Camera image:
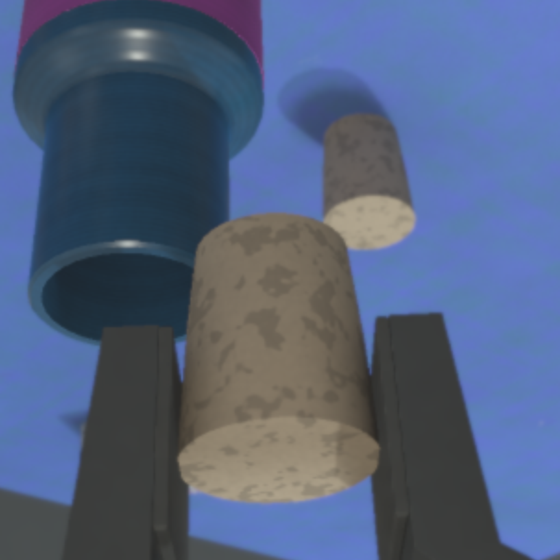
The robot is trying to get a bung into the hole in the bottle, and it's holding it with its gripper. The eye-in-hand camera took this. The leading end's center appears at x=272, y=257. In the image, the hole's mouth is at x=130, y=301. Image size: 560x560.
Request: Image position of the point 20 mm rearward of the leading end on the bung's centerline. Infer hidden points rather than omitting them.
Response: x=278, y=439
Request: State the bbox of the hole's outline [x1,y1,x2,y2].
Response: [41, 252, 216, 344]
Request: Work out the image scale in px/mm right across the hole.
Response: 9.6
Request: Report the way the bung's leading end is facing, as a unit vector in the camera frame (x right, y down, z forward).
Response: [-0.07, -0.79, 0.61]
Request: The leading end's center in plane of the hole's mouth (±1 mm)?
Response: yes
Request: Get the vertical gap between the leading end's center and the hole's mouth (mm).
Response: 0 mm
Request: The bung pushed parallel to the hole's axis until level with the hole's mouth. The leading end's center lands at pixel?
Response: x=272, y=255
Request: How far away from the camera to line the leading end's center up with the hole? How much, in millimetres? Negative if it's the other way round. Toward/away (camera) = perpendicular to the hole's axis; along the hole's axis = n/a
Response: +9
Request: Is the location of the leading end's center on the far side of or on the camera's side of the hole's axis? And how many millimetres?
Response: camera's side, 9 mm
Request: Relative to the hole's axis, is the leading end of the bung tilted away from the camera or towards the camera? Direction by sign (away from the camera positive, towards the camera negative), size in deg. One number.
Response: 0
